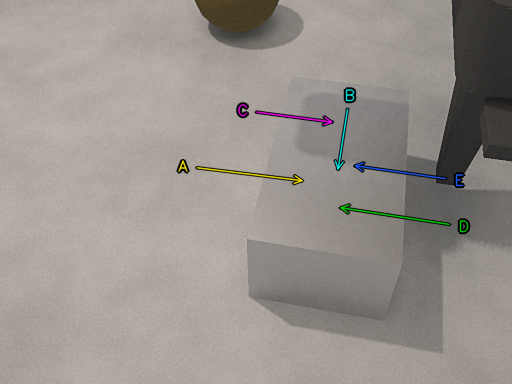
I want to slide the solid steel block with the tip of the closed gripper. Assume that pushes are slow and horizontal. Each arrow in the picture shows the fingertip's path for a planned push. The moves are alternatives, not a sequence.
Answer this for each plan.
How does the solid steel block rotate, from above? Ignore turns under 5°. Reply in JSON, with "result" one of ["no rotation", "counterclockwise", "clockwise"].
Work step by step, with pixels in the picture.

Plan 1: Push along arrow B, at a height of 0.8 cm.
Center of mass: (333, 187)
Path: (347, 109) to (338, 169)
Looking along the push, its line passes 0.1 cm left of the center of mass.
That leaves almost no lever to turn it.
Answer: {"result": "no rotation"}

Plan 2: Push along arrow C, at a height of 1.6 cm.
Center of mass: (333, 187)
Path: (256, 112) to (331, 122)
Looking along the push, its line passes 4.7 cm left of the center of mass.
Pushing on the left turns it clockwise.
Answer: {"result": "clockwise"}
